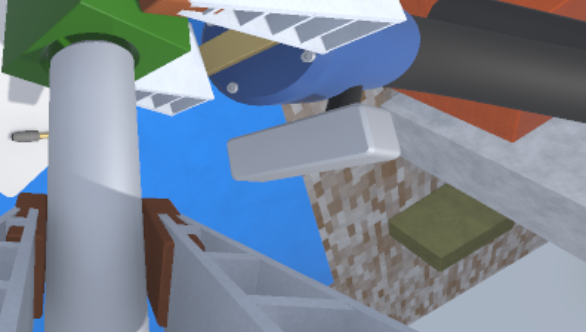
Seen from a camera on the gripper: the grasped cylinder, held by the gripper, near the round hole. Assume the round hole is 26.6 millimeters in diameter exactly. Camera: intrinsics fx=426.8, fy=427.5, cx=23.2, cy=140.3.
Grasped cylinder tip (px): [91, 59]
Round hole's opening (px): [88, 61]
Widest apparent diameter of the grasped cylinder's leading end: 70 px
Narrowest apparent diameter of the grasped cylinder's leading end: 36 px
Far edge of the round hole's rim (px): [88, 81]
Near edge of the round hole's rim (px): [88, 36]
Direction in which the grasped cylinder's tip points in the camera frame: [0.04, -0.94, 0.35]
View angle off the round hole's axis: 59°

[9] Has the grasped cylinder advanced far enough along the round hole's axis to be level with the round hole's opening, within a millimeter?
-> Yes
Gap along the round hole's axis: 0.9 mm
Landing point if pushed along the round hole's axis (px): [91, 56]

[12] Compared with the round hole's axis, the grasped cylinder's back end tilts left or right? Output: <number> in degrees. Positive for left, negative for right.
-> -1

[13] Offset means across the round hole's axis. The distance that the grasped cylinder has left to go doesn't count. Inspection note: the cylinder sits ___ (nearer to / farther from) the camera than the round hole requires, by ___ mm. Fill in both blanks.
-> Nearer to, 2.6 mm

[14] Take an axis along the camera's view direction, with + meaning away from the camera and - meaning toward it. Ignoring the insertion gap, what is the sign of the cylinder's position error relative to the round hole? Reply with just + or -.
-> -
